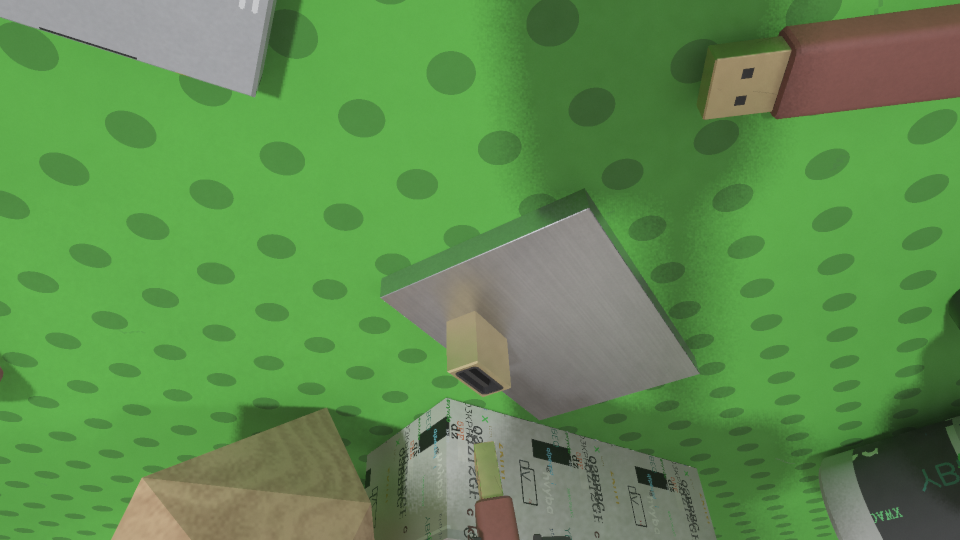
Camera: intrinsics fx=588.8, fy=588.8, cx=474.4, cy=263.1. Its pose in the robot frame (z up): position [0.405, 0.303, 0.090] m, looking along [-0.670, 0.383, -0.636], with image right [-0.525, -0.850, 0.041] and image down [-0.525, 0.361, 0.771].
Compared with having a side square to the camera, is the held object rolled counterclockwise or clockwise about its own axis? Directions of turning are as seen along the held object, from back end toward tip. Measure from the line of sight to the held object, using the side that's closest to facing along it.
clockwise
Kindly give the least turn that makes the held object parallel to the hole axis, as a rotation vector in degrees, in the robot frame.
[-5, 4, 0]
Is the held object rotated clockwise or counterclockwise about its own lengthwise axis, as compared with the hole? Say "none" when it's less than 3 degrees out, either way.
clockwise
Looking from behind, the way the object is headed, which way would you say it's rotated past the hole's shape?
Clockwise.
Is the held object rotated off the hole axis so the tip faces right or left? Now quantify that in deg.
left, 6 degrees
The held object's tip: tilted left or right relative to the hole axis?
left
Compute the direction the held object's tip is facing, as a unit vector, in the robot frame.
[0.07, 0.08, -0.99]
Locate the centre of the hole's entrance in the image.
(479, 381)
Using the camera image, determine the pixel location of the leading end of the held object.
(483, 452)
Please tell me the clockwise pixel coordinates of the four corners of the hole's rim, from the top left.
(457, 373), (475, 367), (501, 388), (484, 393)
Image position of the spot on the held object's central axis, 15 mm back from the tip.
(495, 522)
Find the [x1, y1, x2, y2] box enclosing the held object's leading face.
[473, 440, 494, 463]
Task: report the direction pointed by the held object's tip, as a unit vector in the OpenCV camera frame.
[-0.15, -0.77, 0.62]
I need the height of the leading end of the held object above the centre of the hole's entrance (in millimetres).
18 mm
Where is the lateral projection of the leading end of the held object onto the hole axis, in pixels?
(483, 452)
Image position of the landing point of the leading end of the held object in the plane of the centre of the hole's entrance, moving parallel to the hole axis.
(480, 381)
